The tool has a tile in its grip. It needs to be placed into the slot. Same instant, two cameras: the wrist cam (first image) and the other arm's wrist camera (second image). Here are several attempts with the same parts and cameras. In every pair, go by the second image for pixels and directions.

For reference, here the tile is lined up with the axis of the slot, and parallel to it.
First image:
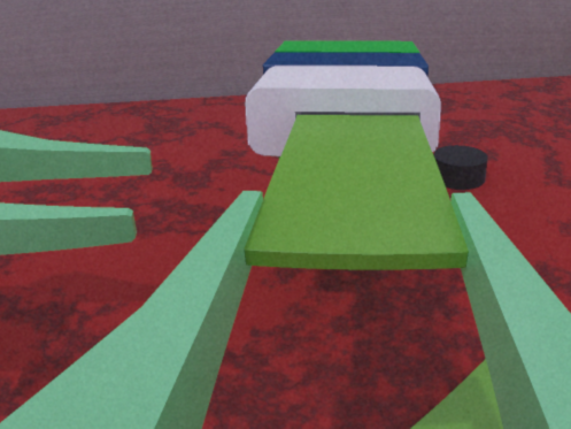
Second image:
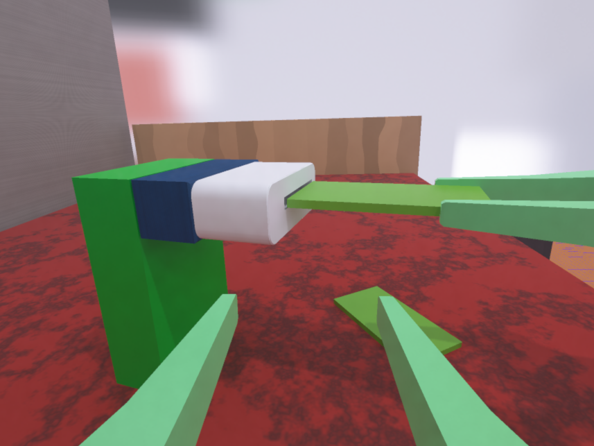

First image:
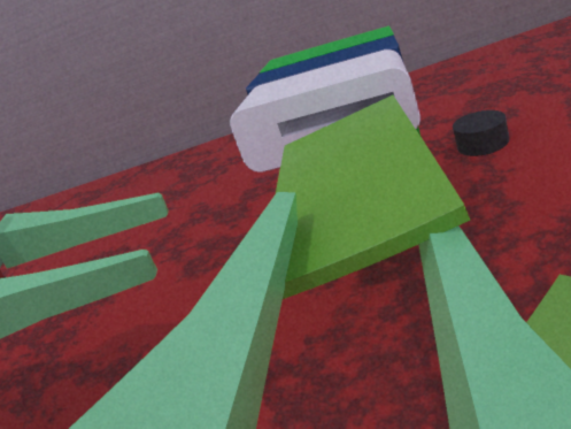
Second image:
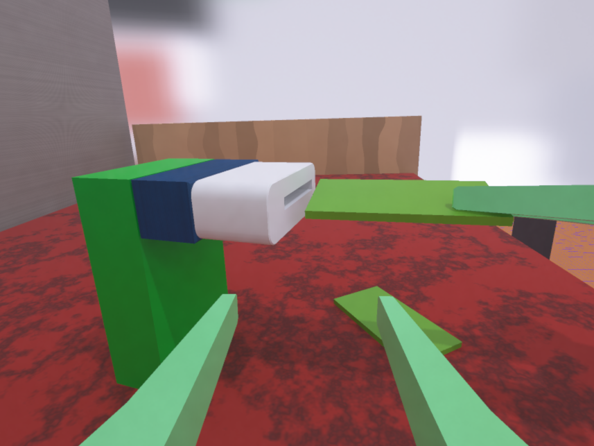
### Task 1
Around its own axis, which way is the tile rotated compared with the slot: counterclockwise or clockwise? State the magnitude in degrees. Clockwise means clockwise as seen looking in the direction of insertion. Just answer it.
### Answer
9 degrees counterclockwise

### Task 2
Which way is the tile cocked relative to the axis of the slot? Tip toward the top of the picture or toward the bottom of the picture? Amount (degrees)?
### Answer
1 degree down

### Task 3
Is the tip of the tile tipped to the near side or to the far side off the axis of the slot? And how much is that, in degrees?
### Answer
5 degrees to the near side

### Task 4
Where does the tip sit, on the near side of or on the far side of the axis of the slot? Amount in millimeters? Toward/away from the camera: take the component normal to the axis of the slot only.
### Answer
2 mm to the far side
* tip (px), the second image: (313, 196)
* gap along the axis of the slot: 7 mm

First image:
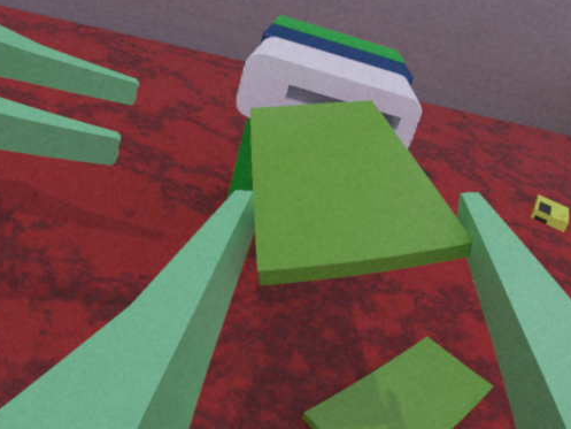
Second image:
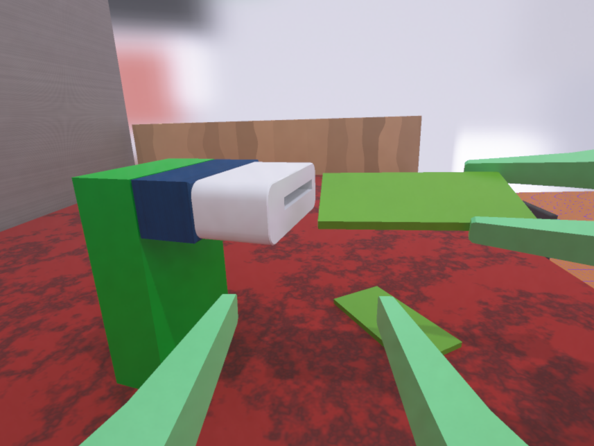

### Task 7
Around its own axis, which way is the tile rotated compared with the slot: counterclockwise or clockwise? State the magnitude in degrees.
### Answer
17 degrees counterclockwise

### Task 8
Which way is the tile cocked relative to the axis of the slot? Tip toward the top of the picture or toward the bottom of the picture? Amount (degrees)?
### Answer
3 degrees down

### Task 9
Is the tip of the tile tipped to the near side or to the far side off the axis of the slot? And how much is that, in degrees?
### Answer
11 degrees to the near side

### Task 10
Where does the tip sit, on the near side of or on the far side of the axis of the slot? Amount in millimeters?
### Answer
13 mm to the near side
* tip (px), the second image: (320, 198)
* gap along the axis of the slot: 15 mm

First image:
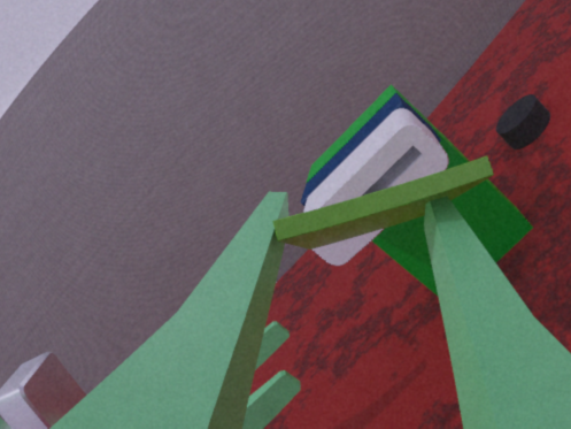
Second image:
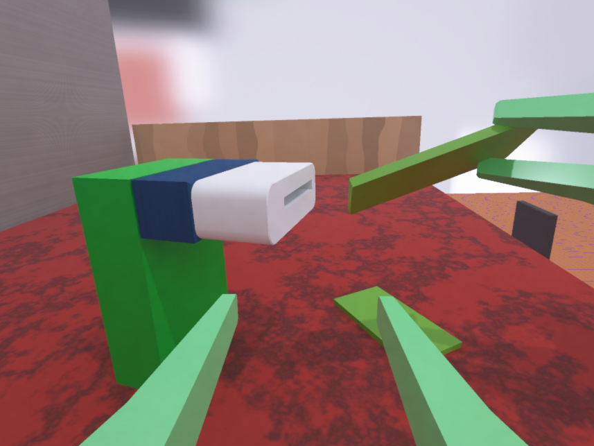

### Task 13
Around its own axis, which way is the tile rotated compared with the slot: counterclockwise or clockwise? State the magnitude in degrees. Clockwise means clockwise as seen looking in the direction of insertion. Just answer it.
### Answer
30 degrees clockwise

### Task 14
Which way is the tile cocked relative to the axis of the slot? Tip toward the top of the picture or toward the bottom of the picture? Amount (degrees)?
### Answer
23 degrees down

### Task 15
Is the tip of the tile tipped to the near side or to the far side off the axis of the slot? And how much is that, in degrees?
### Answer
17 degrees to the near side

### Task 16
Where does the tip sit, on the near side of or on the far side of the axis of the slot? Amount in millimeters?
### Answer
9 mm to the near side
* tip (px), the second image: (349, 199)
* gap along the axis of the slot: 29 mm

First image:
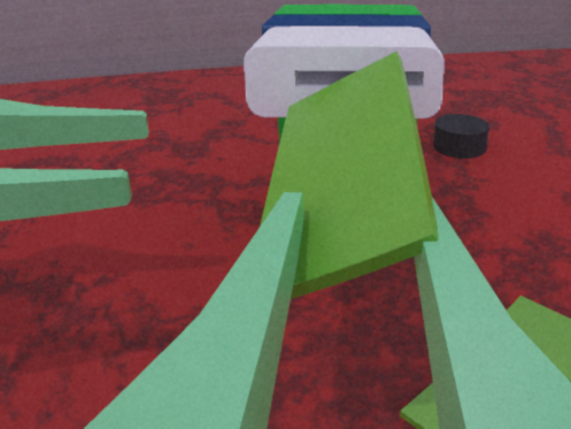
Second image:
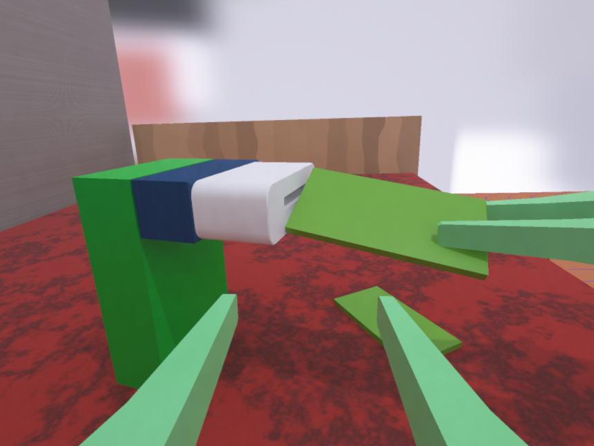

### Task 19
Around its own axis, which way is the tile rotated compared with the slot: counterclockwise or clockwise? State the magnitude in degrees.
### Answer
30 degrees counterclockwise

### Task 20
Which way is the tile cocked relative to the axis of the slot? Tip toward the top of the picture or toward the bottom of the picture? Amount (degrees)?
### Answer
9 degrees up

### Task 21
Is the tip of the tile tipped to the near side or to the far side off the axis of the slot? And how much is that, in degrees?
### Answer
3 degrees to the near side

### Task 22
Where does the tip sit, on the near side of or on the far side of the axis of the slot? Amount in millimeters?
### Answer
5 mm to the near side
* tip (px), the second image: (300, 197)
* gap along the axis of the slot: 2 mm

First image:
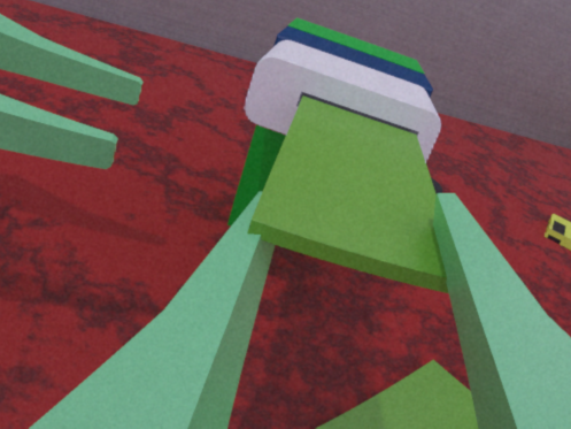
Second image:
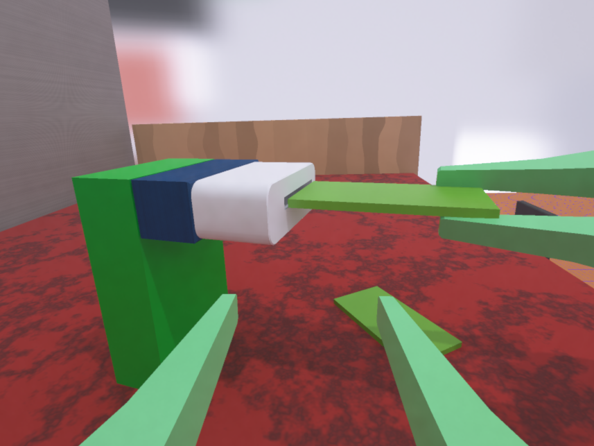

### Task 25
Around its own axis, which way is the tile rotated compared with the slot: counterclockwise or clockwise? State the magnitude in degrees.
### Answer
0 degrees

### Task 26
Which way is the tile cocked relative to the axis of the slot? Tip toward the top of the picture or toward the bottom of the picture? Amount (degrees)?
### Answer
0 degrees

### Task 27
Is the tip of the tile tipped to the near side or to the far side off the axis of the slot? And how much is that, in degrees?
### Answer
0 degrees

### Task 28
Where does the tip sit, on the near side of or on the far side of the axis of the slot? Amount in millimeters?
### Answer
0 mm
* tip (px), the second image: (301, 192)
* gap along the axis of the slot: 1 mm
